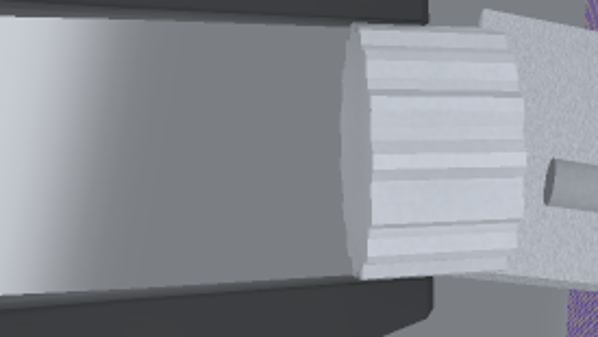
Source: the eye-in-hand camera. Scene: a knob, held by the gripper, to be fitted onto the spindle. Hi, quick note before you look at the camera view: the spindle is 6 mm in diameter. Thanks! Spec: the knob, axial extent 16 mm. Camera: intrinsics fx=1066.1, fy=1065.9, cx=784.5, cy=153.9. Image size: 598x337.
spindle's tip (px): x=549, y=181
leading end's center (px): x=494, y=150
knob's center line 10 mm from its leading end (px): x=410, y=151
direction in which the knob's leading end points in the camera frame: [0.88, -0.02, 0.48]
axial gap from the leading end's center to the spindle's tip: 6.6 mm
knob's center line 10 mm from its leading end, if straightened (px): x=410, y=137
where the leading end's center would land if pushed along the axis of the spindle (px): x=547, y=158
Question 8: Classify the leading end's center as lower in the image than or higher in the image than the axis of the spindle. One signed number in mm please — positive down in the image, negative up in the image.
-2.9
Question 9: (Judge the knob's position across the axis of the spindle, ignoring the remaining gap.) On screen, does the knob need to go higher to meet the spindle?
No
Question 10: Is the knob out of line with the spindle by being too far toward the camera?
No
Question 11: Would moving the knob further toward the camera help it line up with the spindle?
Yes
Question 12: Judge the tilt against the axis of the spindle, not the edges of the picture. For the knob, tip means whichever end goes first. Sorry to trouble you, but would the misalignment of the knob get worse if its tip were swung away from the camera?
Yes
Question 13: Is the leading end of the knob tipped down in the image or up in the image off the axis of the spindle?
up
